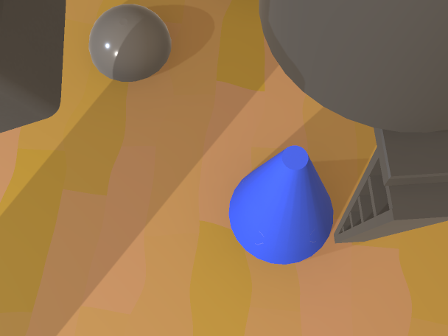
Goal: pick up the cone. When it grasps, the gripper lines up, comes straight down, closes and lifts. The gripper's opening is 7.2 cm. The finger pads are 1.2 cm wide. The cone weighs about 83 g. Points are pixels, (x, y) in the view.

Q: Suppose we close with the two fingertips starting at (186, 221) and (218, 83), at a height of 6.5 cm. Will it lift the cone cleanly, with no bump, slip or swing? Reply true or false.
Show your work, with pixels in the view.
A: Way in: clear.
Between the pads: nothing. They close 2.6 cm to the side of it.
Answer: false
